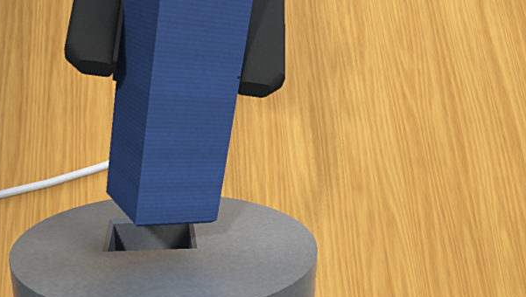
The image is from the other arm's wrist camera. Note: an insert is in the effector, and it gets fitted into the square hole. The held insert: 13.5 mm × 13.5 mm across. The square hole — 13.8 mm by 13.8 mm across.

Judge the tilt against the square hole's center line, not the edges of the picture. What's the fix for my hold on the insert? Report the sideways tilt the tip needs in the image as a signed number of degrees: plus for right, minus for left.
8.4°
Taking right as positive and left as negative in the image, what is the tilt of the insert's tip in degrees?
-8.4°
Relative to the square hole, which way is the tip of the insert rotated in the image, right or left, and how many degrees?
Left, 8.4 degrees
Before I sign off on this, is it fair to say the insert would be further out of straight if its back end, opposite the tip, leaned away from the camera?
No
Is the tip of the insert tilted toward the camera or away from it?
away
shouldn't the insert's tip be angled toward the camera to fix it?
yes
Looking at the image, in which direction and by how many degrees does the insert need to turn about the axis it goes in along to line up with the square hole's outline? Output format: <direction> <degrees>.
clockwise 22.9
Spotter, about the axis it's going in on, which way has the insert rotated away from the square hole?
Counterclockwise
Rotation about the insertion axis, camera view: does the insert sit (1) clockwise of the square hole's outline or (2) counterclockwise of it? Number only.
2
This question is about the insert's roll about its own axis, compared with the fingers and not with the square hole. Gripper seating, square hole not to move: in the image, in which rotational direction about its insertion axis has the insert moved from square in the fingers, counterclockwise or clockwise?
Counterclockwise
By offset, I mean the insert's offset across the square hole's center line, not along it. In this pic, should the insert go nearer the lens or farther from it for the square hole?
Farther
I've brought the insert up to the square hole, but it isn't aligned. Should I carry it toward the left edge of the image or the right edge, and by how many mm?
The left edge, 1.6 mm
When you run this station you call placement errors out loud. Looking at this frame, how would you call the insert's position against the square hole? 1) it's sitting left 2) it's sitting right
2
